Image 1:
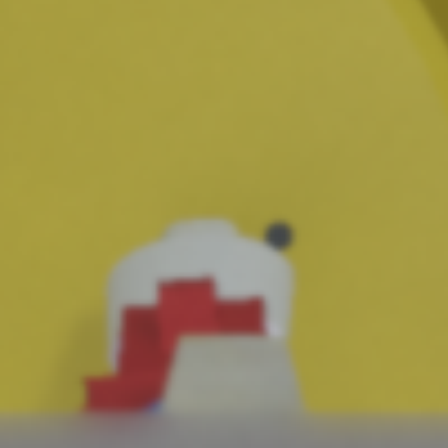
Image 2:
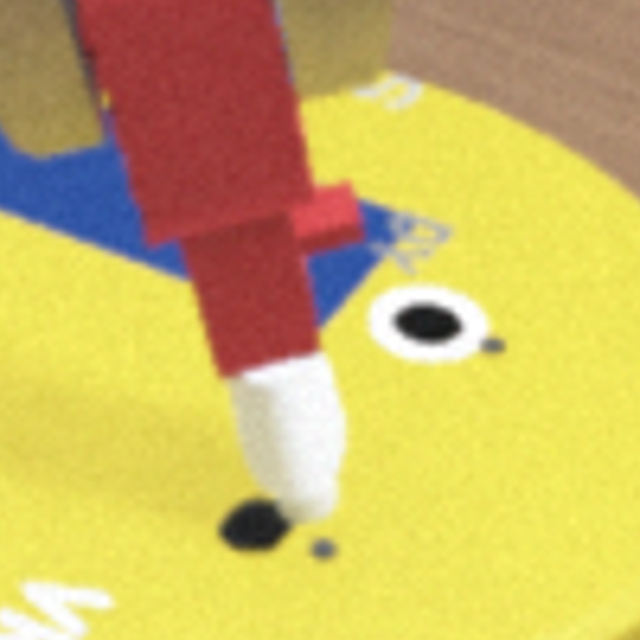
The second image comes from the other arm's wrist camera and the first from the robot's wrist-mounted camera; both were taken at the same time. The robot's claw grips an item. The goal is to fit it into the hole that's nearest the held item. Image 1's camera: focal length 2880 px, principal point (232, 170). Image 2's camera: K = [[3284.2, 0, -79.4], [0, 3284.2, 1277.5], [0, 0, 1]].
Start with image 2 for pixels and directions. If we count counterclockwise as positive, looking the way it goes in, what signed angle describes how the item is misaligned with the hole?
35°
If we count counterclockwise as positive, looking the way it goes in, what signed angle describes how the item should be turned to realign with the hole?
-35°
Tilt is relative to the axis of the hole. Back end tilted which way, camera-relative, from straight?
Toward the camera.
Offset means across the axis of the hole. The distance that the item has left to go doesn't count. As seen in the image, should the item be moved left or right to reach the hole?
Left
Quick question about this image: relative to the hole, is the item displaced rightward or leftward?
It's displaced rightward.
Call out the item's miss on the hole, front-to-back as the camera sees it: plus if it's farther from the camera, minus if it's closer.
+3.1 mm
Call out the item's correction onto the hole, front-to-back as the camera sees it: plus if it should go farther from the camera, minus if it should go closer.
-3.1 mm
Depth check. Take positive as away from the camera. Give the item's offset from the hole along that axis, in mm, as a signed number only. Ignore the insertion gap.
+3.1
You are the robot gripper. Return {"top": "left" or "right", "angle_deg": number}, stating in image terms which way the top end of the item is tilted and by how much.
{"top": "left", "angle_deg": 14}
